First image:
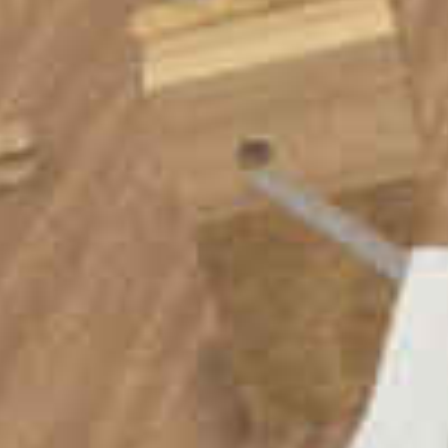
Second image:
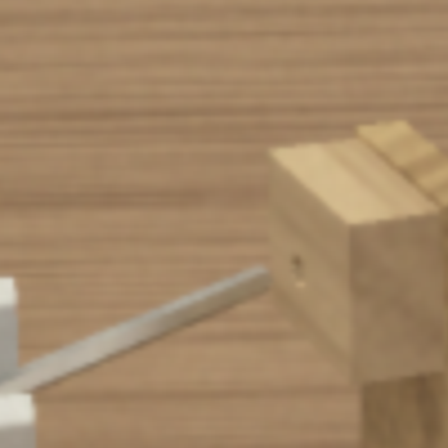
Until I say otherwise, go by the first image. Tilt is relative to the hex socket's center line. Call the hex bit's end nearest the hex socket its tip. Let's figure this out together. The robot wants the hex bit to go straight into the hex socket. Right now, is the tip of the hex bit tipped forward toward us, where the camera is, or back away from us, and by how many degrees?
Back away from us, 4 degrees.
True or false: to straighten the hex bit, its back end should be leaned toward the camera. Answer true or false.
false
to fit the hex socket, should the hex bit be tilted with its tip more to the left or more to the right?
right
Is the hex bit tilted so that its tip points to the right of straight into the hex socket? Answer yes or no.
no
